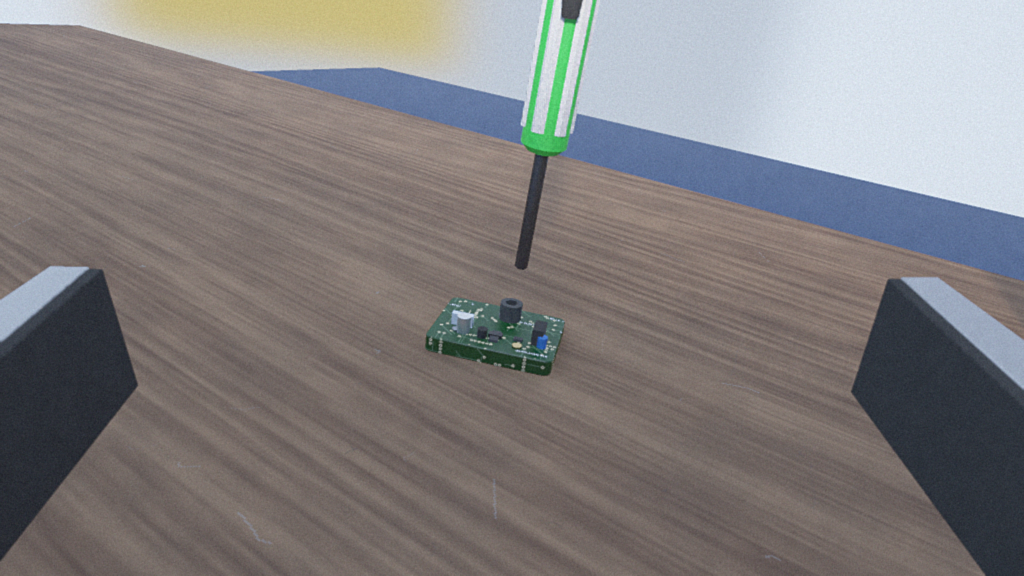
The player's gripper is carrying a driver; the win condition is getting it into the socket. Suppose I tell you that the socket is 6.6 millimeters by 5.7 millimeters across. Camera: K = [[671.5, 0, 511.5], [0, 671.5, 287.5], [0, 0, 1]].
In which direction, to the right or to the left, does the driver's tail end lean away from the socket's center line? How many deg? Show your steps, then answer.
Lower end at [520, 267]
50 mm back along its center line: [539, 167]
If it were straight, that would be at [534, 165]
The difference has a component of 4.9 px to the right
At about 2.24 px/mm, that's 4.9 / 2.24 = 2.2 mm
Its tail end leans asin(2.2 / 50) = 3° that way, so its lower end points to the left
Final answer: right, 3°
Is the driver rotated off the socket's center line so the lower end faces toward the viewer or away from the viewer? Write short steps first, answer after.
If it were straight, the driver would be seen about 68° from end-on
It's seen about 65° from end-on
Its tail end leans 68 - 65 = 3° toward the viewer, so its lower end points away from the viewer
Final answer: away
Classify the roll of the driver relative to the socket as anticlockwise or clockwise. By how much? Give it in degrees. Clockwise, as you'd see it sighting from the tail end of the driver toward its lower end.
Hard to tell from this view: somewhere between 1° clockwise and 35° anticlockwise. I'd look again from closer, or from another side.
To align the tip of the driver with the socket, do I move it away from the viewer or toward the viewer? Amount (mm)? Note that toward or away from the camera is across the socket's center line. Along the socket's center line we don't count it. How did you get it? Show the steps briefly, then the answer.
Lower end at [520, 267], socket at [511, 302]
Gap along the axis ≈ 20.5 mm
Pushed straight in, it lands at [515, 305]
Its miss has a component of 2.3 px toward the viewer
Scale that way ≈ 0.87 px/mm
Offset = 2.3 / 0.87 = 2.6 mm
Final answer: away, 2.6 mm
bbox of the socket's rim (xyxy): [505, 300, 518, 305]
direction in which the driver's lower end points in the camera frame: [-0.16, 0.88, 0.46]
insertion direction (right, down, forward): [-0.12, 0.90, 0.41]
